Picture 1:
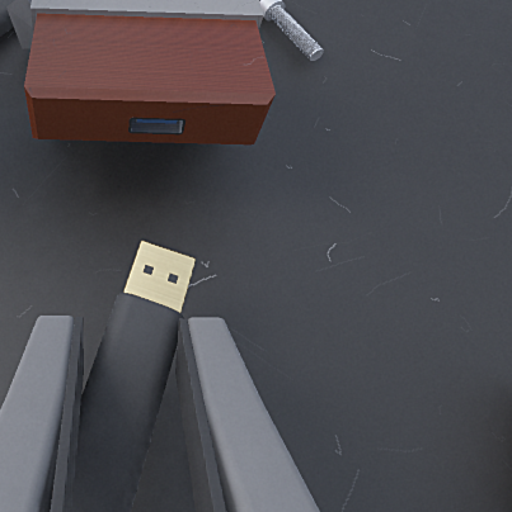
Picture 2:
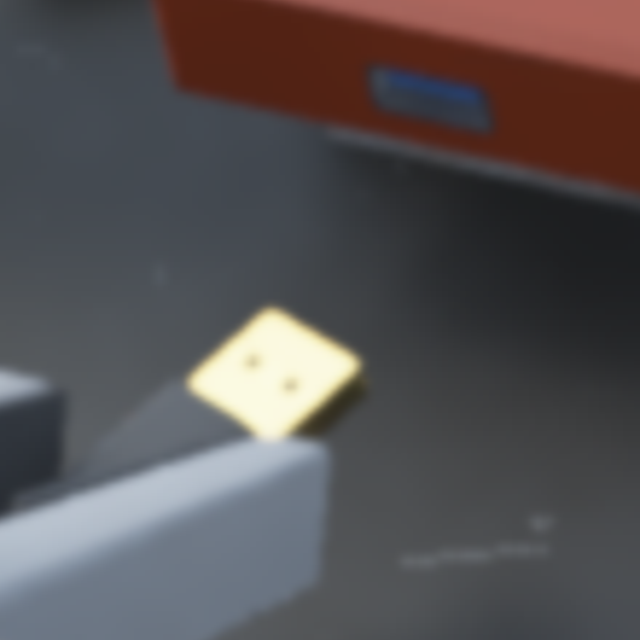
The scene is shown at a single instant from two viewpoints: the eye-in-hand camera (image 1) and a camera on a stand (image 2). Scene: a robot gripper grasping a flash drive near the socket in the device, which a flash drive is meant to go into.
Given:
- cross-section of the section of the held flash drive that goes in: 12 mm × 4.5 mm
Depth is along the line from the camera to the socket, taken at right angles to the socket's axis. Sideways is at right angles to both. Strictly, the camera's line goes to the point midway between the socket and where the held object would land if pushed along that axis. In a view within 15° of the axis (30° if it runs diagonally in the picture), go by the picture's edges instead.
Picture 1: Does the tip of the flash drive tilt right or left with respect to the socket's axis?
right
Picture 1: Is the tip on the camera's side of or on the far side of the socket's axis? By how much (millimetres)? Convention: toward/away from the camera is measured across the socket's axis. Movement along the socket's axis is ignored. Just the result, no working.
far side, 7 mm
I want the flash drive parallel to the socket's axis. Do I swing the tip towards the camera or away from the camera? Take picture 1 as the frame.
away
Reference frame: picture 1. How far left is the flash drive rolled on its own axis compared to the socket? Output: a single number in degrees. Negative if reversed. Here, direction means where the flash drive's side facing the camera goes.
1
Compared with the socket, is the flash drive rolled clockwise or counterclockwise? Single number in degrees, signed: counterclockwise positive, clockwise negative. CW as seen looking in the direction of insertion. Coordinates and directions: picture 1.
1
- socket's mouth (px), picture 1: (156, 126)
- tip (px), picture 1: (167, 252)
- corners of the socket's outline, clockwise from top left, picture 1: (131, 118), (183, 120), (180, 133), (130, 131)
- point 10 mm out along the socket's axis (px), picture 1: (158, 159)
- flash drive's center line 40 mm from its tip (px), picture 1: (102, 460)
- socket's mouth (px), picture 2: (430, 98)
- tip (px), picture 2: (320, 351)
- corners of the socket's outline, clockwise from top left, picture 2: (370, 67), (483, 92), (489, 130), (377, 105)
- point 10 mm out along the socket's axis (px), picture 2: (384, 161)
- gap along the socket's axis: 29 mm
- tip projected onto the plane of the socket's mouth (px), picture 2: (457, 160)
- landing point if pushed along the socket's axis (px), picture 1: (161, 144)
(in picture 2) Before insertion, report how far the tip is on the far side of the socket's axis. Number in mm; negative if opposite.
5
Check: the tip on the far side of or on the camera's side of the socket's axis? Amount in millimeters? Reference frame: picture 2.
far side, 5 mm
